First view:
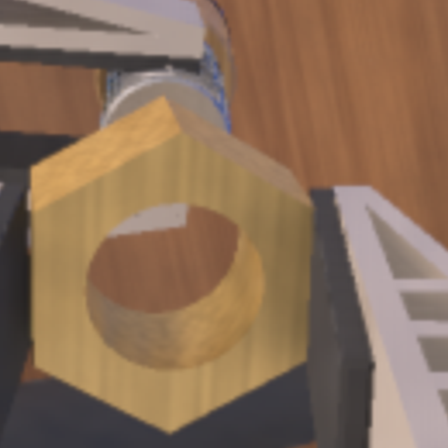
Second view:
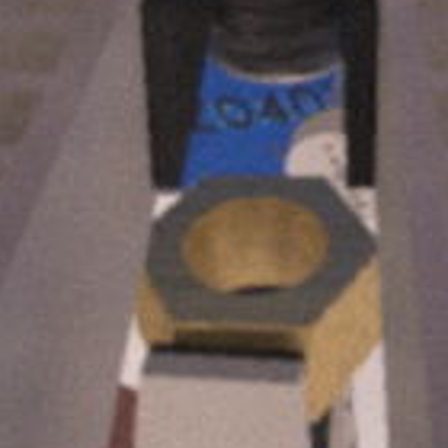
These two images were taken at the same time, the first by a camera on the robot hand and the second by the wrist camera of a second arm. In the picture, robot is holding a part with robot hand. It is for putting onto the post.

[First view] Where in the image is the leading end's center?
(158, 238)

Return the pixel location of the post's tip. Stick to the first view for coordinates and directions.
(166, 142)

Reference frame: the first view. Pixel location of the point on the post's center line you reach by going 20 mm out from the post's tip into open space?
(166, 197)

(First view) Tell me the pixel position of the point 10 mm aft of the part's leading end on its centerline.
(170, 274)

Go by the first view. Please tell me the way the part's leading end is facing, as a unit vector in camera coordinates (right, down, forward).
[-0.14, -0.37, 0.92]

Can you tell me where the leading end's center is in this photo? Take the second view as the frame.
(255, 243)

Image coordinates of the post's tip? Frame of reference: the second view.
(280, 52)

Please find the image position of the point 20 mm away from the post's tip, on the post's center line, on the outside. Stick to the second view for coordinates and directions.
(282, 212)

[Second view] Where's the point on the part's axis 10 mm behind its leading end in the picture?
(259, 310)

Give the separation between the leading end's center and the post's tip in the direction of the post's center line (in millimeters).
24 mm

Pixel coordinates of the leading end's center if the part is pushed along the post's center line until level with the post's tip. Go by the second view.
(250, 54)

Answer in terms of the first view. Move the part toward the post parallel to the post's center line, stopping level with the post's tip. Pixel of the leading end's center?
(159, 167)

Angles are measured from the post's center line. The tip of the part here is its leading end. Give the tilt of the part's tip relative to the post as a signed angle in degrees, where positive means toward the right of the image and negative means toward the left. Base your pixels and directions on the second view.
-1.5°

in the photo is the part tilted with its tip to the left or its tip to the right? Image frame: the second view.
left

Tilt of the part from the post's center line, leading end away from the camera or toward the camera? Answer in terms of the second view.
Toward

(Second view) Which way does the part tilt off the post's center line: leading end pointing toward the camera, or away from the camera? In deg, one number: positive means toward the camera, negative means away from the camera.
6.4

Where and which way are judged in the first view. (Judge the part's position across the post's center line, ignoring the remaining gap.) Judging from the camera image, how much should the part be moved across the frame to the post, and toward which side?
1 mm toward the right
